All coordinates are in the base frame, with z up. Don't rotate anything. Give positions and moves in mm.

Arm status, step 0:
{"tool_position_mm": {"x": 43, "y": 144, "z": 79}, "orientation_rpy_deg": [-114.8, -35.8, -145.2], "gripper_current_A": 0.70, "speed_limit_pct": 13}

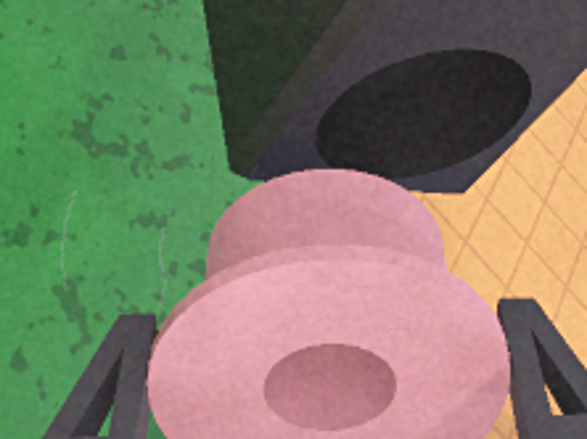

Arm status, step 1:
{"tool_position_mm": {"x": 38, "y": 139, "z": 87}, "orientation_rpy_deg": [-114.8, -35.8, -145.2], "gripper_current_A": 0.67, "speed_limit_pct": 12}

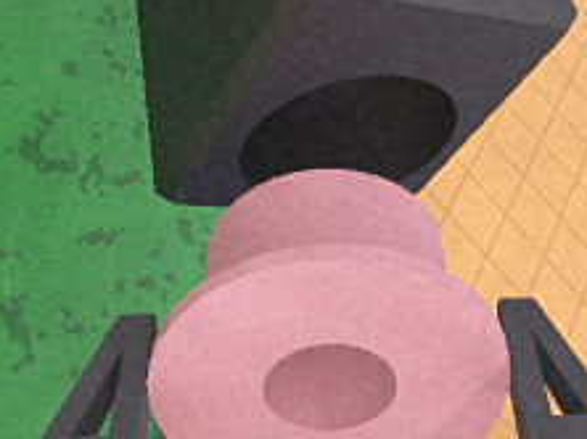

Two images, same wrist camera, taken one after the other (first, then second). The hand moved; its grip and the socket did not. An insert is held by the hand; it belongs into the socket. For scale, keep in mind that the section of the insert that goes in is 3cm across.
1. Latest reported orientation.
[-114.8, -35.8, -145.2]

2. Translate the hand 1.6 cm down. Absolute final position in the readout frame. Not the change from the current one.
{"x": 38, "y": 139, "z": 71}

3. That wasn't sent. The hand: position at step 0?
{"x": 43, "y": 144, "z": 79}
